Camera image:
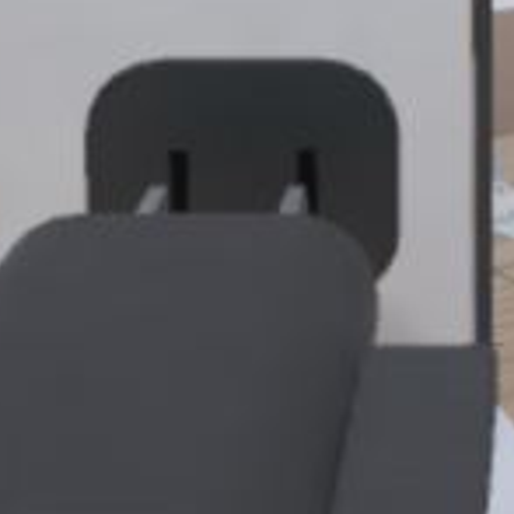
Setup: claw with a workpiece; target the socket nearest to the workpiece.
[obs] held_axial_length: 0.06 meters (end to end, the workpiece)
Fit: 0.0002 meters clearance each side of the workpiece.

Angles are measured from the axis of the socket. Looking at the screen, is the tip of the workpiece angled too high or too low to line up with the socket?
Too high

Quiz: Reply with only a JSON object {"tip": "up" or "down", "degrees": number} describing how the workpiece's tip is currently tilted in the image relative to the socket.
{"tip": "up", "degrees": 7}

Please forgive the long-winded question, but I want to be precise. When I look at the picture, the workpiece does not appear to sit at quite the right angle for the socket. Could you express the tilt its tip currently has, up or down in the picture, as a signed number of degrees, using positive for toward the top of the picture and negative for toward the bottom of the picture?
+7°

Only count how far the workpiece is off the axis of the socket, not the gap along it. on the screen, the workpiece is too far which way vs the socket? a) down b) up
a

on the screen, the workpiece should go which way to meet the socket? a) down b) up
b
